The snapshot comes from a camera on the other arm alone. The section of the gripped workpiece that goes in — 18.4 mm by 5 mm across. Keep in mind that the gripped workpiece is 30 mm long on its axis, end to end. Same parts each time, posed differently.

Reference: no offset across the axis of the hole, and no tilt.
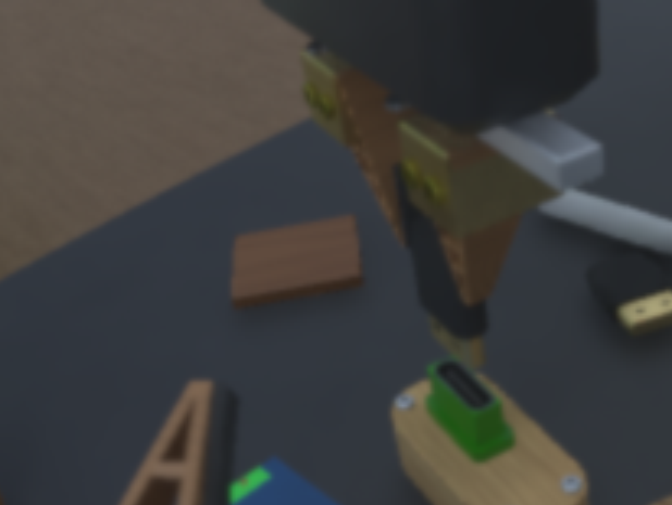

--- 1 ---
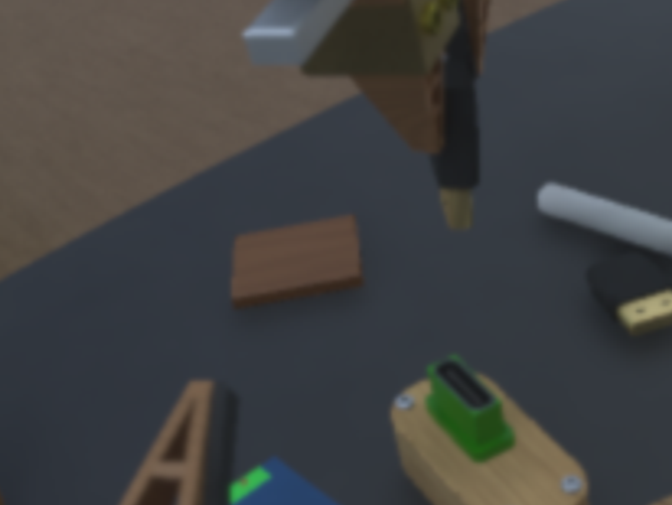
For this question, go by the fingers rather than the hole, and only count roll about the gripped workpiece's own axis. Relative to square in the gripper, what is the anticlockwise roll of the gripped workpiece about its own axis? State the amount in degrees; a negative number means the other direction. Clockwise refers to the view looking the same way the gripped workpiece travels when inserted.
26
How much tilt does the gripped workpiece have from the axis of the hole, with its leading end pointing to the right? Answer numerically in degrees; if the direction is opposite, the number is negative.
-5
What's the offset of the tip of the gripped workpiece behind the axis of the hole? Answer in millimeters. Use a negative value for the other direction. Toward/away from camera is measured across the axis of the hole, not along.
2
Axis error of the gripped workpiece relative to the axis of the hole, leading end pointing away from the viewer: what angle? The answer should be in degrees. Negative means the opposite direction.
-7
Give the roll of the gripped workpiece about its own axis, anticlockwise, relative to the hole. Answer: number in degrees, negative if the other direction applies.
-22
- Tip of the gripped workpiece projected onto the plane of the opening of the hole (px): (478, 376)

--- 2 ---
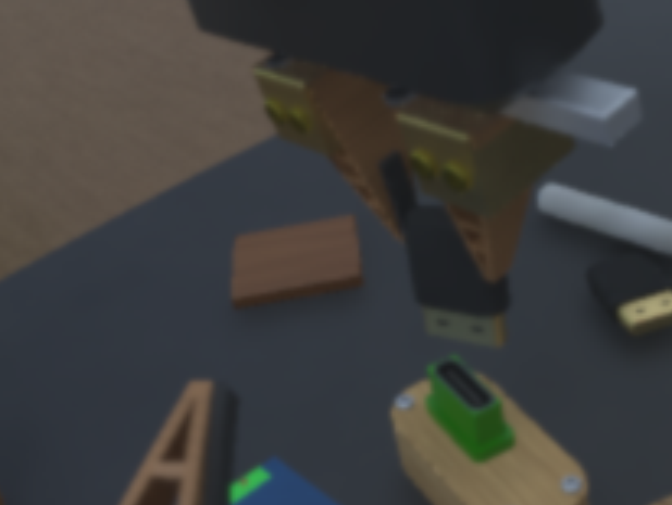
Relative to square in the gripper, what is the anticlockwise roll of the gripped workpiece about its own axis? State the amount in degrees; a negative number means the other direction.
21
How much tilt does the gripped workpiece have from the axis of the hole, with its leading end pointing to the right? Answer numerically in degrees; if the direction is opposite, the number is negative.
0
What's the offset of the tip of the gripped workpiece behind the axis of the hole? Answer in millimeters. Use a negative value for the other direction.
-5
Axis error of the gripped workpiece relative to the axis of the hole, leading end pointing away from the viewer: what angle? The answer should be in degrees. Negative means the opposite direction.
0
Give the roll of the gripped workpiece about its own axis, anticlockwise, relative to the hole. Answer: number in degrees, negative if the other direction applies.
35
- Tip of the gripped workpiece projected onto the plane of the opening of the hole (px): (475, 396)

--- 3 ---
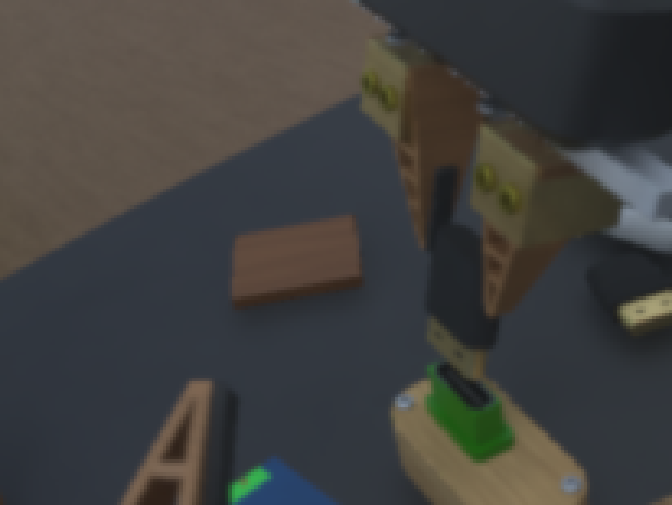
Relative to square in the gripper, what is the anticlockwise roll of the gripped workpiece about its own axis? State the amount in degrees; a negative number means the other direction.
3
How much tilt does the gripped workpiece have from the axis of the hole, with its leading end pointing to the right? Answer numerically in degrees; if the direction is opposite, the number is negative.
-13
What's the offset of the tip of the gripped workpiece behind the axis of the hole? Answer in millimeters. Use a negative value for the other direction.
1
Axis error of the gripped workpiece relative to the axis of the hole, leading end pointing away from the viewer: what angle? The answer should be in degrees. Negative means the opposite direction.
-1
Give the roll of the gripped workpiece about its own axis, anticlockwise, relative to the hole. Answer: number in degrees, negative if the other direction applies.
4
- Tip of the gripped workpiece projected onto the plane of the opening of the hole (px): (459, 380)

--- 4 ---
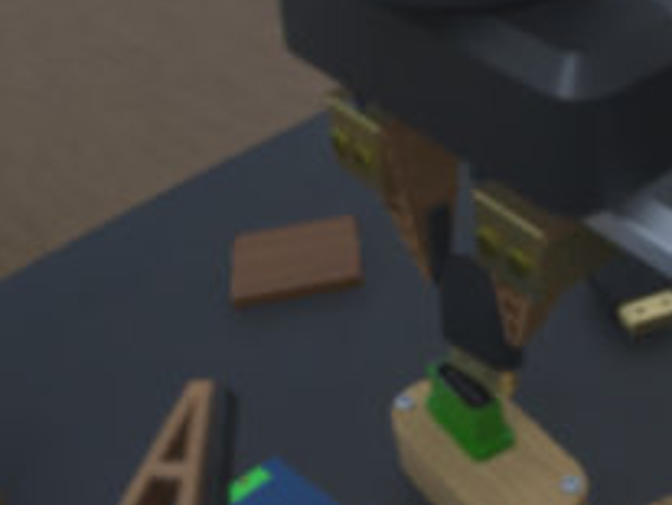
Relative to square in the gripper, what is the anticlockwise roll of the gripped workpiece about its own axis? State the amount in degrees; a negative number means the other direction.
6
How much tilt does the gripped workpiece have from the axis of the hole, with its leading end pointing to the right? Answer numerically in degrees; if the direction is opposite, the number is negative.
-3
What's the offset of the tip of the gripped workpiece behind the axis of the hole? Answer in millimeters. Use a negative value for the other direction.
0
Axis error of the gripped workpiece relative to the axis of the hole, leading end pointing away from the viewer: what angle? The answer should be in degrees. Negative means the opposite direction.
7
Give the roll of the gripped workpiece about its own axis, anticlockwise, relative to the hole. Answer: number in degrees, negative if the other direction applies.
16
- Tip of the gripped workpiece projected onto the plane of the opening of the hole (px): (484, 380)
